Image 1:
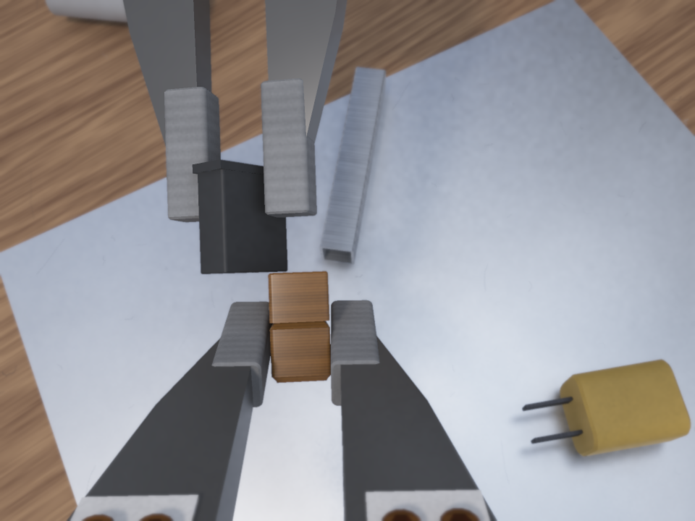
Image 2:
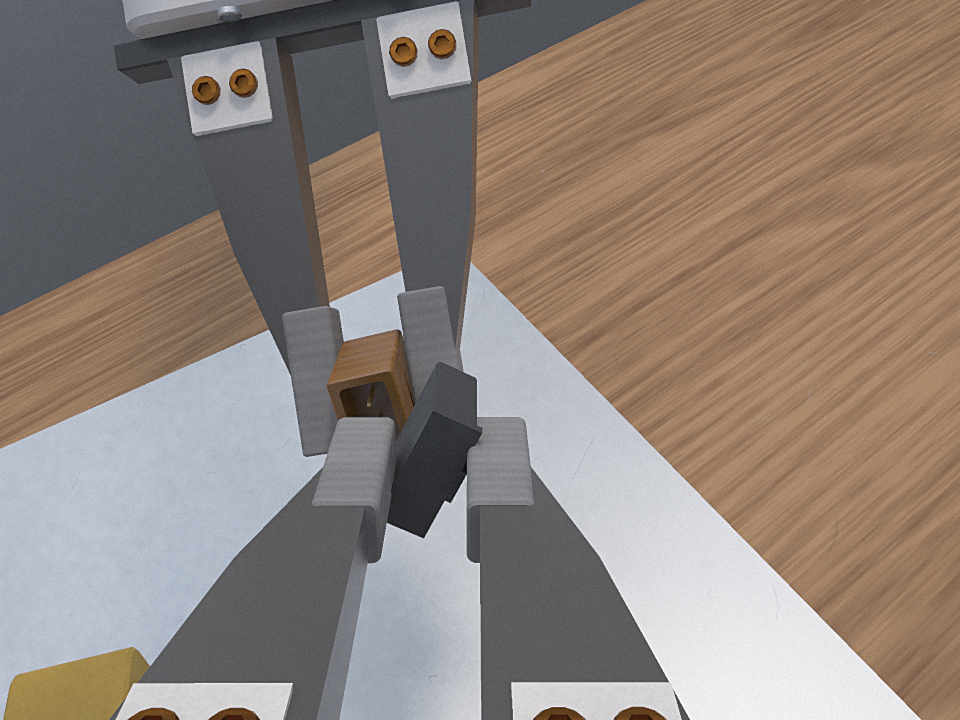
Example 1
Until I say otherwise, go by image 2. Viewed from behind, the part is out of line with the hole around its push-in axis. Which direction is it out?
Clockwise

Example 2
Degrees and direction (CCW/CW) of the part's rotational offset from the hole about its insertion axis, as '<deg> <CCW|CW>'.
40 CW

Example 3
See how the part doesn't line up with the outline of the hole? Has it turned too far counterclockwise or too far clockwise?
clockwise

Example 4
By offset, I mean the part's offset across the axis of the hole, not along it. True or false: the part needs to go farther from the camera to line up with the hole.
True

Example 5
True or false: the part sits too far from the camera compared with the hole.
False

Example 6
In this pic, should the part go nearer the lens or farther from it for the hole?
Farther

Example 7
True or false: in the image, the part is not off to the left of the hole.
True

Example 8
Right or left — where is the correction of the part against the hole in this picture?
Left

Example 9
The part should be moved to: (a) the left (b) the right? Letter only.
a

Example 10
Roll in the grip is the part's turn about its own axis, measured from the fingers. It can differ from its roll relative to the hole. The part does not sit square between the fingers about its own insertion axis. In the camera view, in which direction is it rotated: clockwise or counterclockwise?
Clockwise
